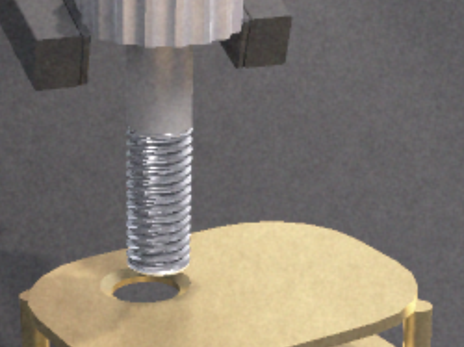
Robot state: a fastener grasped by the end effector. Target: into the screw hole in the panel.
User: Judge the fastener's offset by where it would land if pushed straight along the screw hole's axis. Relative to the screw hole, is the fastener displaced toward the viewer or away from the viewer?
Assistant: Away from the viewer

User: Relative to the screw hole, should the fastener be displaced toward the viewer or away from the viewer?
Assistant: Toward the viewer

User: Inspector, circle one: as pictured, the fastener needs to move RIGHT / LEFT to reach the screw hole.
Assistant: Left

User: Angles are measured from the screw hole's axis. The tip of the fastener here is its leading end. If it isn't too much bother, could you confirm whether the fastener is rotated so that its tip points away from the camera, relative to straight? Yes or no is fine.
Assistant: Yes
